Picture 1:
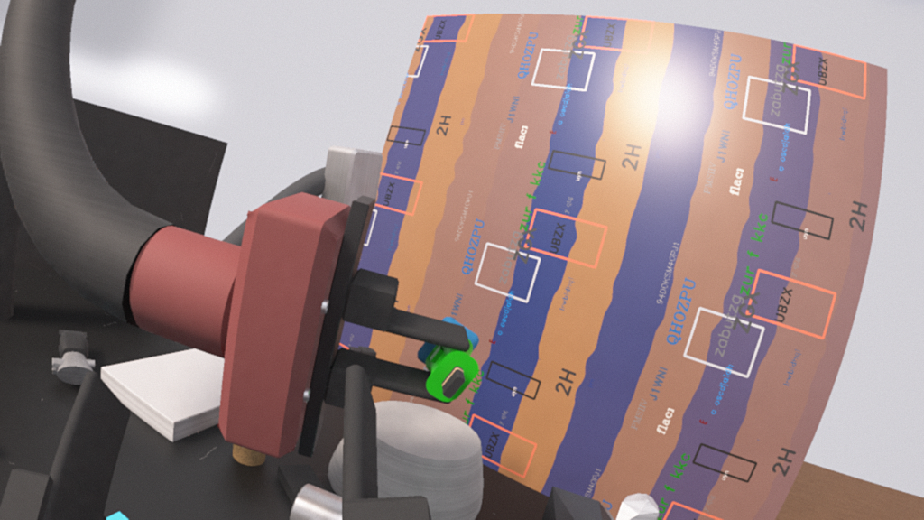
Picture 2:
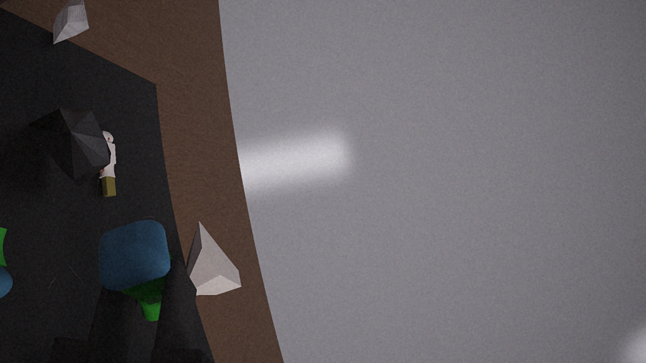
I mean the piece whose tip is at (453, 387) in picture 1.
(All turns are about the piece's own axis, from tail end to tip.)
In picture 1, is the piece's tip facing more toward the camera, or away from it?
Toward
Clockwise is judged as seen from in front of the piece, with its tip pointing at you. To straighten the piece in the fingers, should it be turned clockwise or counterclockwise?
Counterclockwise
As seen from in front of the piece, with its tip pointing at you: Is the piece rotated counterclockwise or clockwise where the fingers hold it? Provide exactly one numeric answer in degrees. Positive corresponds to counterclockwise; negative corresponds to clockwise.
-20.1
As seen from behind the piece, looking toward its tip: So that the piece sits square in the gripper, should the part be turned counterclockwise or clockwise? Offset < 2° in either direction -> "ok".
Clockwise
